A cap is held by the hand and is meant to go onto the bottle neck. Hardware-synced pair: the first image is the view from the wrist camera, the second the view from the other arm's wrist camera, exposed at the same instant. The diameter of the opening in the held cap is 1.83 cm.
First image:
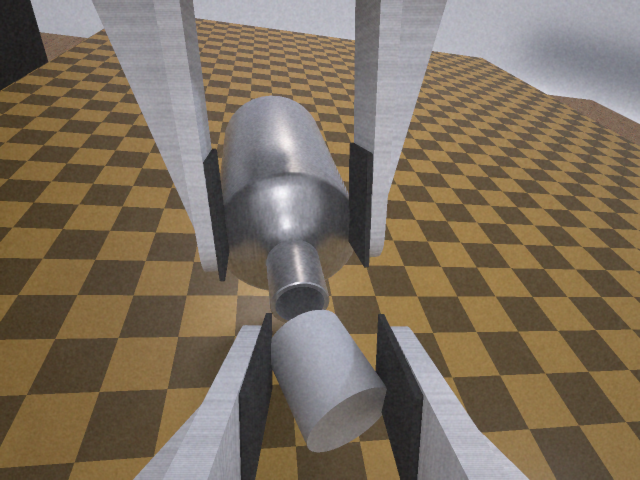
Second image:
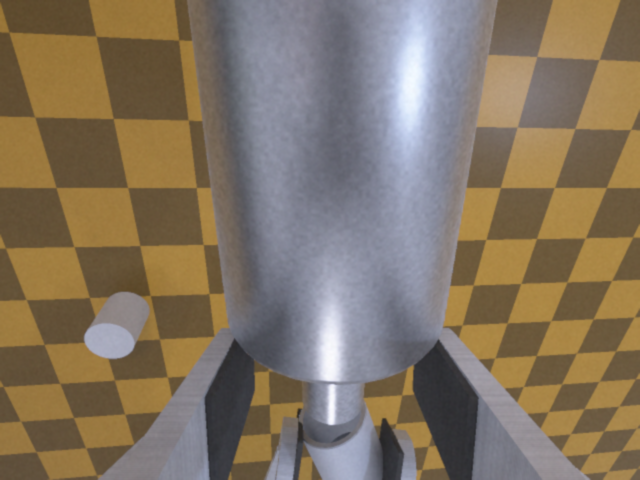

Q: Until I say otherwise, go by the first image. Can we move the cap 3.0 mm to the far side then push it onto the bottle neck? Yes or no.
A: No. That move goes the wrong way. Tilt the cap's back end 17° left and 3° to the near side, pivoting on its leading end. Move the cap 3.0 mm to the near side. Then push it straight on.
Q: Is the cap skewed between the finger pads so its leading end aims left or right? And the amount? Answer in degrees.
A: left, 27°
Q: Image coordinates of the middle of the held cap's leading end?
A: (304, 339)
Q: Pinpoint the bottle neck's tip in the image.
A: (300, 304)
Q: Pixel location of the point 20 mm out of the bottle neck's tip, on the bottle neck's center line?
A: (310, 364)
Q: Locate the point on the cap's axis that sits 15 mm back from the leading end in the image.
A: (330, 385)
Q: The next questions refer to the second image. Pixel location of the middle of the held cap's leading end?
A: (331, 414)
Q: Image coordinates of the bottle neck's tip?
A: (332, 399)
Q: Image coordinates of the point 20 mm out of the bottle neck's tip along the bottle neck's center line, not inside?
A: (332, 447)
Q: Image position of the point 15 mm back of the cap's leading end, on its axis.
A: (345, 446)
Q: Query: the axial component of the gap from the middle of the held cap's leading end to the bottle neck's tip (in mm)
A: 9.7 mm
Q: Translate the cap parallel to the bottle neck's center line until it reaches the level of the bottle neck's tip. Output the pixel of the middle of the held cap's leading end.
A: (331, 390)
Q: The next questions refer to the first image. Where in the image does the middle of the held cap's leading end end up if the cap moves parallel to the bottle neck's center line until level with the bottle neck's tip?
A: (299, 312)
